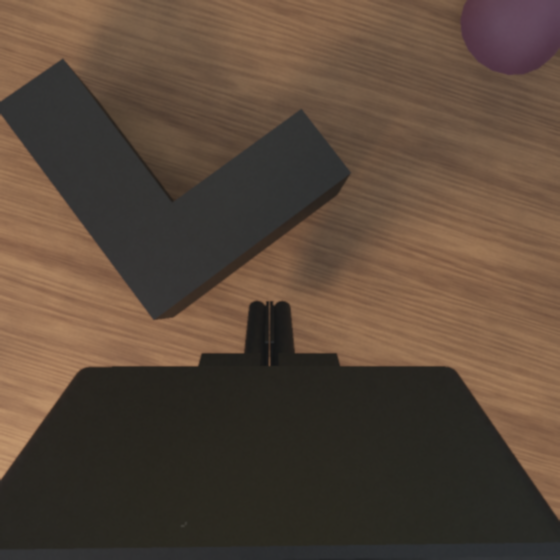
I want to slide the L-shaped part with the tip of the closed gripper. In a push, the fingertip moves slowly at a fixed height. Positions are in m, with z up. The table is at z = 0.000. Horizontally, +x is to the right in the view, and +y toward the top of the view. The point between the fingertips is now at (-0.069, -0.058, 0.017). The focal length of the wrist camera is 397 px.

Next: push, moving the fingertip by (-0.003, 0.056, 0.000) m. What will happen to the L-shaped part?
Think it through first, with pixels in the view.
The push goes from (269, 323) to (263, 179).
In the view, it goes mostly up.
The center of mass is at (175, 198).
The push's line passes right of the center of mass.
Pushing up, right of the center of mass, turns it counterclockwise.
Answer: It slides, and turns counterclockwise by about 30° (seen from above).

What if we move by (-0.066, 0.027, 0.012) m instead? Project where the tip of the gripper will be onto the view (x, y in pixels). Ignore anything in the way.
(83, 247)

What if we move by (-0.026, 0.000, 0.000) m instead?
(200, 323)
